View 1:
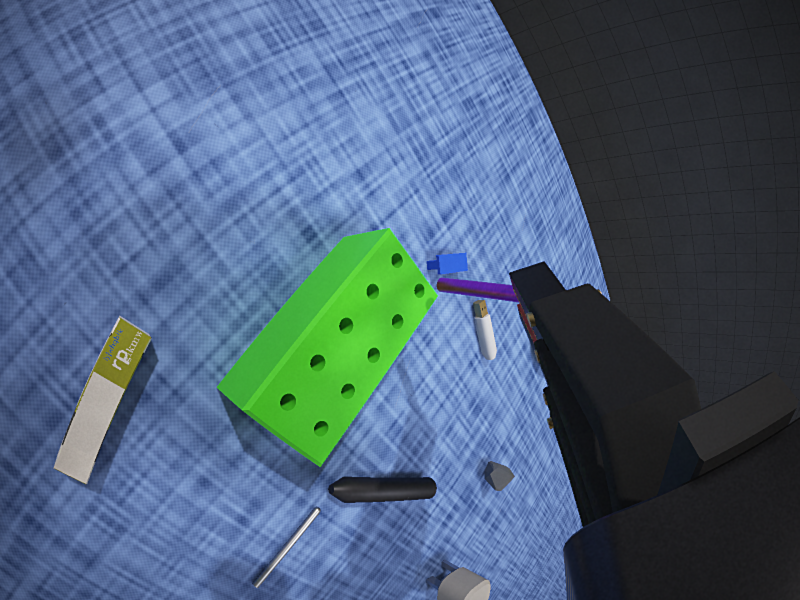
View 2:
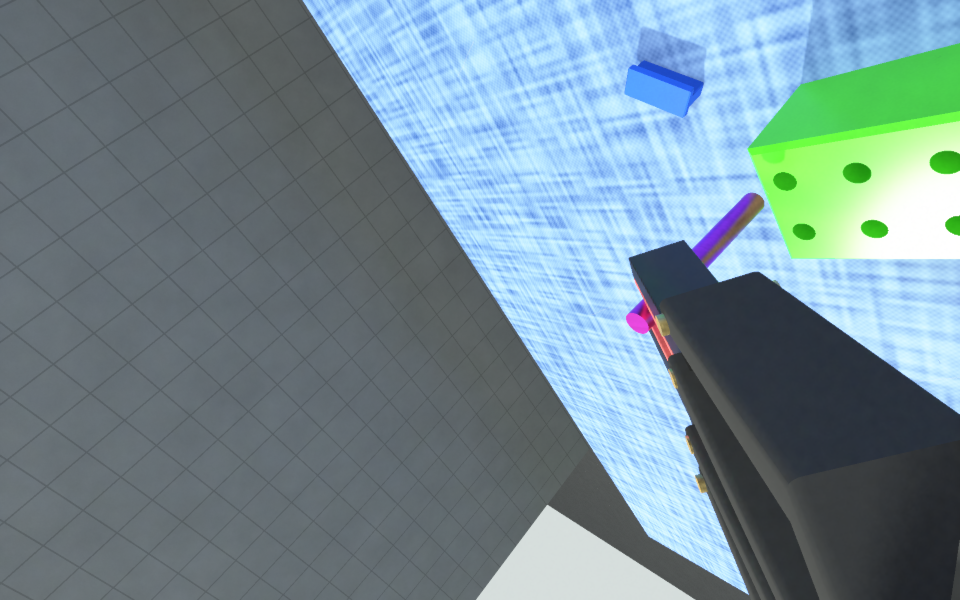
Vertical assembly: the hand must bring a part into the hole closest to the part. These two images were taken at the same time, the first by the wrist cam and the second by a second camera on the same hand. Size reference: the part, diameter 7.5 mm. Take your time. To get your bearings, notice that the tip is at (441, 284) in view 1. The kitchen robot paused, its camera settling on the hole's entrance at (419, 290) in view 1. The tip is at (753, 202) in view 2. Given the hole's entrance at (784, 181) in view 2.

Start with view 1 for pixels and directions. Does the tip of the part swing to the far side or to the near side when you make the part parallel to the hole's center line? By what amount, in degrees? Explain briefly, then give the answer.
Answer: Tip at (441, 284)
30 mm back along its center line: (490, 290)
If it were straight, that would be at (488, 284)
The difference has a component of 2.6 px to the far side
At about 1.26 px/mm, that's 2.6 / 1.26 = 2.1 mm
Its rear end leans asin(2.1 / 30) = 4° that way, so its tip points to the near side
Answer: Far side, 4°
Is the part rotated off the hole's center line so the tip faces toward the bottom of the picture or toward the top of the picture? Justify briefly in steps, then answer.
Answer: Tip at (441, 284)
30 mm back along its center line: (490, 290)
If it were straight, that would be at (488, 284)
The difference has a component of 6.4 px toward the bottom of the picture
At about 2.16 px/mm, that's 6.4 / 2.16 = 3.0 mm
Its rear end leans asin(3.0 / 30) = 6° that way, so its tip points toward the top of the picture
Answer: Up
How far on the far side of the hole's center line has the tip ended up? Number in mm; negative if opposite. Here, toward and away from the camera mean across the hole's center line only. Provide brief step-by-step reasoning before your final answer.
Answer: View 1: tip at (441, 284), hole at (419, 290)
View 2: tip at (753, 202), hole at (784, 181)
Let g be the gap along the axis, d the offset away from view 1's camera, and s the offset downward in view 1
s ≈ -3.1 mm
In view 1 it looks 11.2 mm out along the axis: 0.69 g + 0.72 d + 0.01 s = 11.2
In view 2 it looks -4.1 mm across the axis (right is positive): -1.0 d = -4.1
Solving: g = 12.0 mm, d = 4.1 mm
Answer: +4.1
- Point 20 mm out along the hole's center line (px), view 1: (447, 290)
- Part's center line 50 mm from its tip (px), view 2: (673, 285)
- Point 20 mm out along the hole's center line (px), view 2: (757, 217)
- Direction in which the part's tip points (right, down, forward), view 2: [0.70, -0.57, 0.42]
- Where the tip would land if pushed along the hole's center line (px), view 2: (769, 181)
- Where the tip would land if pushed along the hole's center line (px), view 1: (424, 284)
